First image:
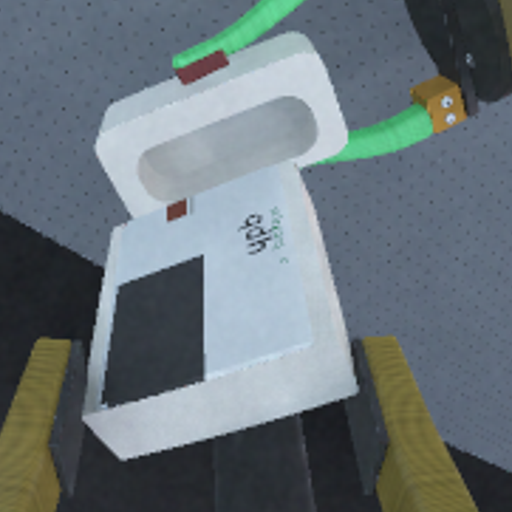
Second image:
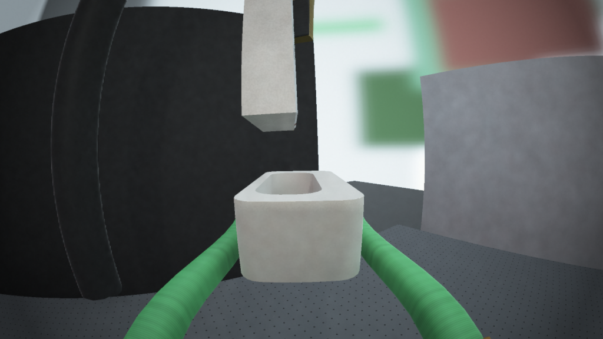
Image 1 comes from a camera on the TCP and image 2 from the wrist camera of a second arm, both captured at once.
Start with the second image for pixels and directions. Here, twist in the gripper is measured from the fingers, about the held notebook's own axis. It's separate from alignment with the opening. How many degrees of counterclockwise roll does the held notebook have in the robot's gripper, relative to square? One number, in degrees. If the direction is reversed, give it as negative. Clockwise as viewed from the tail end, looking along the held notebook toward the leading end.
24.3
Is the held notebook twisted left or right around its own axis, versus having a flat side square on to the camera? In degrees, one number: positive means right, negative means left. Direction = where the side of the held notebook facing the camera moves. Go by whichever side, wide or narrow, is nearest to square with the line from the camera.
-3.9
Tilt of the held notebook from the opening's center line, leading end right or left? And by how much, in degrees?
right, 1.7°
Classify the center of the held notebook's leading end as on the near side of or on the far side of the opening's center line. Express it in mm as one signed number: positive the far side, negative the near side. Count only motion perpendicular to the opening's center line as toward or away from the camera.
10.9
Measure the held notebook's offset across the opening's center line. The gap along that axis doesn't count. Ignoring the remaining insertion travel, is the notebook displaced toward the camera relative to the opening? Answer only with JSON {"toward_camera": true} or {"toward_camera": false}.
{"toward_camera": false}
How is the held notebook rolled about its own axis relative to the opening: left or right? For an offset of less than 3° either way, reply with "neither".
neither
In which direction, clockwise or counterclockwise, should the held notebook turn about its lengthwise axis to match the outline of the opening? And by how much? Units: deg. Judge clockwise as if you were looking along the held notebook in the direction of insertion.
clockwise, 1.6°
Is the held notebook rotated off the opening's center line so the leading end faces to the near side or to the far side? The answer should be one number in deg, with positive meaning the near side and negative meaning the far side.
1.3
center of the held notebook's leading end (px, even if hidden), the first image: (211, 218)
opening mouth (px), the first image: (226, 151)
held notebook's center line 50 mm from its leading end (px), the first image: (214, 319)
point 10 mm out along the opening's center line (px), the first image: (228, 163)
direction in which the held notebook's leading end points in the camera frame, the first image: [0.00, -0.55, 0.84]
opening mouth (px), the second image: (290, 180)
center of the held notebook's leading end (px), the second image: (274, 124)
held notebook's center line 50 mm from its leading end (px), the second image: (272, 39)
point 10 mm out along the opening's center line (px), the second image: (290, 159)
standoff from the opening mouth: 27.8 mm
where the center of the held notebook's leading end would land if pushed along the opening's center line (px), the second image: (275, 177)
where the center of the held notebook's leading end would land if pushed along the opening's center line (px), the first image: (209, 178)
